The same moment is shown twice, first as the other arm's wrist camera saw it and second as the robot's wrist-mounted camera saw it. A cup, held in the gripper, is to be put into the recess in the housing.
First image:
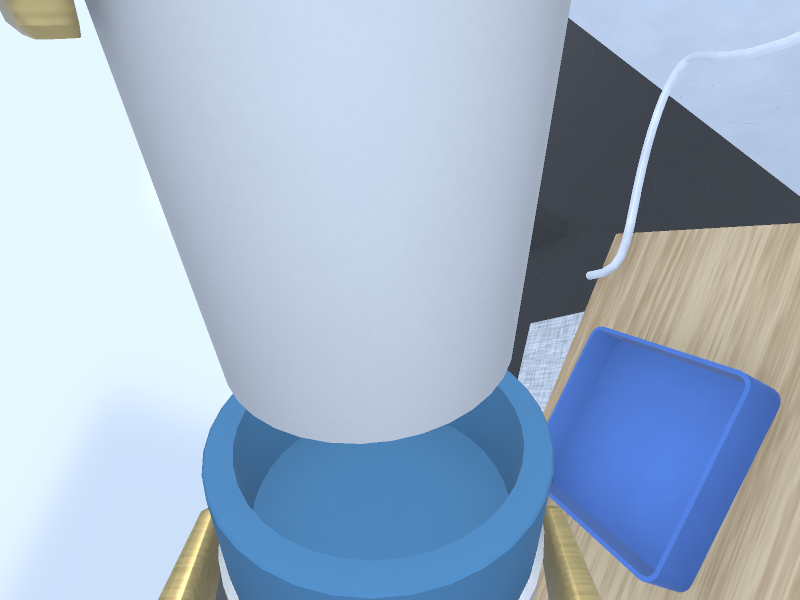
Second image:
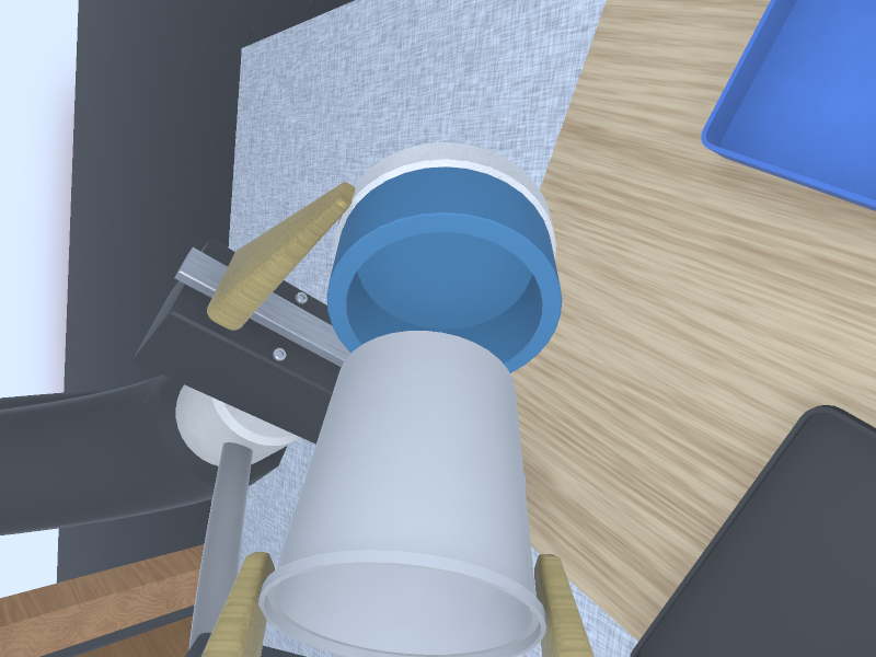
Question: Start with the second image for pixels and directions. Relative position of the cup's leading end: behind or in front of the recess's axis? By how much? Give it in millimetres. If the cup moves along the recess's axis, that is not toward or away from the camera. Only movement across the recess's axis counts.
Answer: 4.0 mm behind

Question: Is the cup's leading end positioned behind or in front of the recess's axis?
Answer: Behind

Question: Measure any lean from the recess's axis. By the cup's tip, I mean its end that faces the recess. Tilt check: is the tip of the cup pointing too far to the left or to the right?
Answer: right

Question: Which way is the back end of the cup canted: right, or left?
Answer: It's canted left.

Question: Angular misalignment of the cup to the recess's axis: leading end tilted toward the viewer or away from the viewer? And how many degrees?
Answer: 1 degree toward
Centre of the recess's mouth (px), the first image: (379, 426)
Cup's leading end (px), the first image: (368, 332)
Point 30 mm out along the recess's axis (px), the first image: (374, 297)
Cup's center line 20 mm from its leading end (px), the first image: (358, 221)
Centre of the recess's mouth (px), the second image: (444, 313)
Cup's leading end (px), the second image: (426, 393)
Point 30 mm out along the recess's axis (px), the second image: (442, 393)
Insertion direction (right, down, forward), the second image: [0.02, -0.69, 0.72]
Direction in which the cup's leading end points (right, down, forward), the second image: [0.07, -0.70, 0.71]
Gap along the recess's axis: 26.8 mm
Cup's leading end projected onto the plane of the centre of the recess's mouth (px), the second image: (429, 323)
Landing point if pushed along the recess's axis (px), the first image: (374, 448)

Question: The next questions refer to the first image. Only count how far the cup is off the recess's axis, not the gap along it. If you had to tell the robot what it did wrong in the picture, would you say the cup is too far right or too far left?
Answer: I'd say it's too far left.

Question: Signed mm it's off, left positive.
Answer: 1.2 mm
